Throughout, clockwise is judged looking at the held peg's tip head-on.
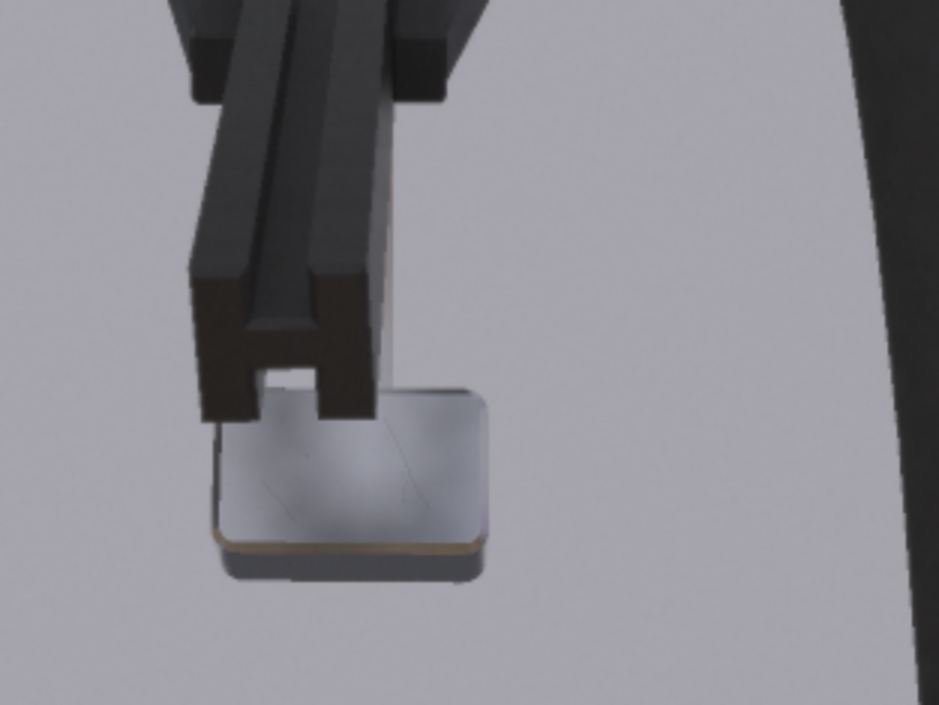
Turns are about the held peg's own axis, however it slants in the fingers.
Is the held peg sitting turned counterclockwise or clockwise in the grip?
counterclockwise
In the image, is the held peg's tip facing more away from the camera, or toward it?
toward
